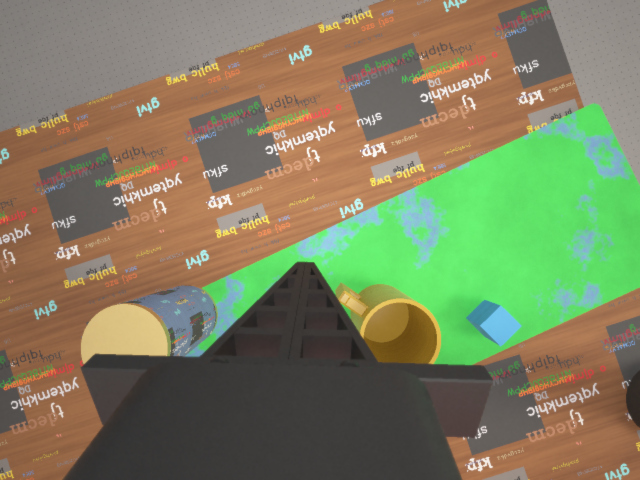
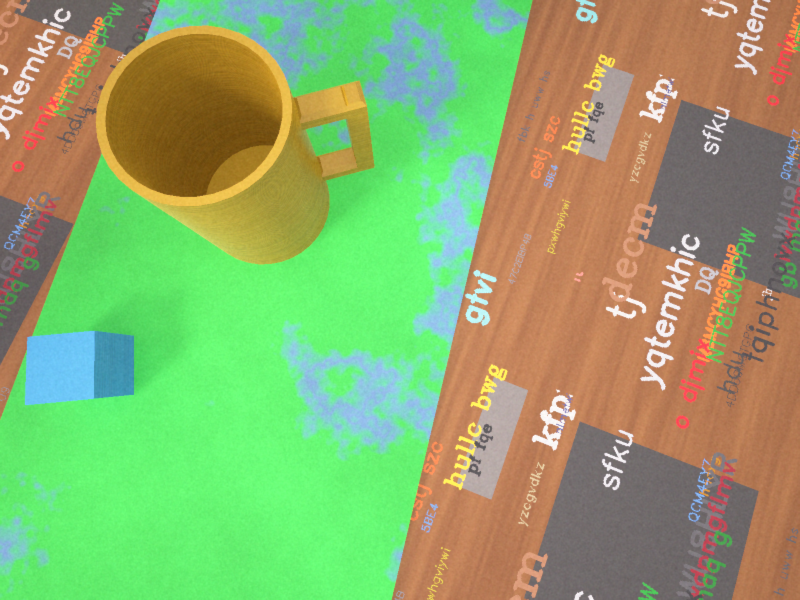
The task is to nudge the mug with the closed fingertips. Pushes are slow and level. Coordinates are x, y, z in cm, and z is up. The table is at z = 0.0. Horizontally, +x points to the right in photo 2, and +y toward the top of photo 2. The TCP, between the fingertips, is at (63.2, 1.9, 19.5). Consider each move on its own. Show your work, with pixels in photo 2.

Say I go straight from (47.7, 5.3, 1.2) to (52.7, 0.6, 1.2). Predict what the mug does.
Center of mass: (254, 169)
Path: (172, 111) to (256, 191)
Looking along the push, its line passes 0.5 cm right of the center of mass.
Pushing on the right turns it counterclockwise.
Answer: It slides, and turns counterclockwise by about 10° (seen from above).

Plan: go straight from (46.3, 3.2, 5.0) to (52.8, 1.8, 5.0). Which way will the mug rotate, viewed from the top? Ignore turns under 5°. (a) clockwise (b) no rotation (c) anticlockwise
Center of mass: (254, 169)
Path: (98, 106) to (235, 134)
Looking along the push, its line passes 1.1 cm left of the center of mass.
Pushing on the left turns it clockwise.
Answer: a

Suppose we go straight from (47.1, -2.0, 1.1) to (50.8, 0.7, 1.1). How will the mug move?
Center of mass: (254, 169)
Path: (152, 236) to (223, 189)
Looking along the push, its line passes 1.7 cm left of the center of mass.
Pushing on the left turns it clockwise.
Answer: It slides, and turns clockwise by about 15° (seen from above).
